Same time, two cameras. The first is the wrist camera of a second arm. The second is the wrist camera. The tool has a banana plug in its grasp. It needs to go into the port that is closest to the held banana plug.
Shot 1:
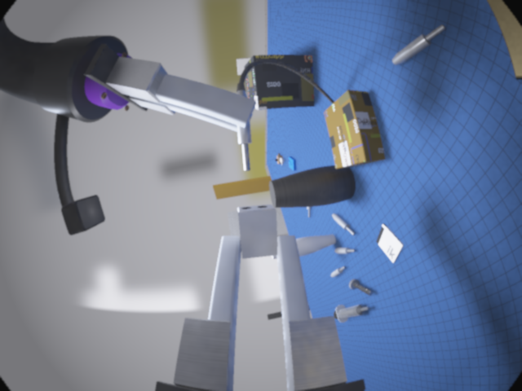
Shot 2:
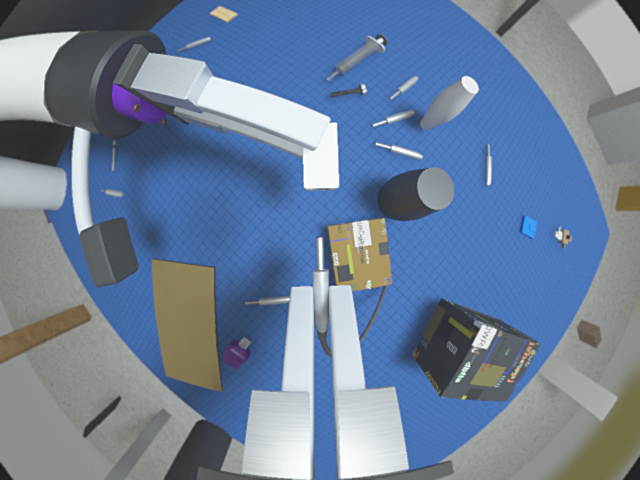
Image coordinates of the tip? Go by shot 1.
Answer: (247, 170)
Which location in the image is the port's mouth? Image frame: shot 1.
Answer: (246, 208)
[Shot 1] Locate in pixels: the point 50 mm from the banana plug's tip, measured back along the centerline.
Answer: (241, 97)
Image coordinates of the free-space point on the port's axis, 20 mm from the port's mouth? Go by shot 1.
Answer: (244, 178)
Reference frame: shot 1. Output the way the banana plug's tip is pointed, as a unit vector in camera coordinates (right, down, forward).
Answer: [0.08, 0.98, 0.16]
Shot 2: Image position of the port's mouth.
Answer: (323, 188)
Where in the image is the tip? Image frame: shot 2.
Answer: (319, 236)
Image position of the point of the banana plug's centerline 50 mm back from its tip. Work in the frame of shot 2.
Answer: (321, 323)
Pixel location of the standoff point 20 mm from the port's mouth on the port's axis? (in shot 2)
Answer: (324, 227)
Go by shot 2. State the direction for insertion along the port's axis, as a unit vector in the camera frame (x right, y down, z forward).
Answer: [-0.03, -0.98, -0.17]
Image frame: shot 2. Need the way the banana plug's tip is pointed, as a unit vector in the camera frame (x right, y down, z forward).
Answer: [-0.03, -0.99, -0.15]
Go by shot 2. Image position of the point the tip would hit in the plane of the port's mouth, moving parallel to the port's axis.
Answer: (318, 188)
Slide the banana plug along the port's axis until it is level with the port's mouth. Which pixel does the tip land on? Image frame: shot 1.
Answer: (249, 208)
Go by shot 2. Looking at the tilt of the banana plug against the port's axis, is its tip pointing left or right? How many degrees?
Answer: 0°
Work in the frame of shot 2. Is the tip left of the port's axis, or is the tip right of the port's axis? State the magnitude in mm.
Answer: left, 2.7 mm
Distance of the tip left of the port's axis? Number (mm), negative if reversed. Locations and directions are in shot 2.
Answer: 2.7
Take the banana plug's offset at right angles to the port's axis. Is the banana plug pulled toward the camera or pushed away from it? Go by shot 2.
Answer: pushed
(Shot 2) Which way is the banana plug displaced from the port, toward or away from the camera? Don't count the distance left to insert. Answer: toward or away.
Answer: away
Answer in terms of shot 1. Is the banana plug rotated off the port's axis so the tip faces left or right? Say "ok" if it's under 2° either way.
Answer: ok
